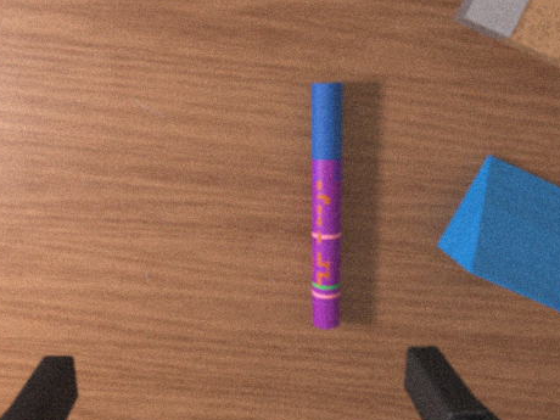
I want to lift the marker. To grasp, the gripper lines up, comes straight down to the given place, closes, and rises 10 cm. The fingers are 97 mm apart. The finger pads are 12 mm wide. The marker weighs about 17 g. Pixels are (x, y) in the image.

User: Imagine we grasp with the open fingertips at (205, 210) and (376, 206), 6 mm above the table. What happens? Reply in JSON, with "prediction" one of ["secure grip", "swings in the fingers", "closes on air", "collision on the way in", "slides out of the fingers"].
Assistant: {"prediction": "secure grip"}
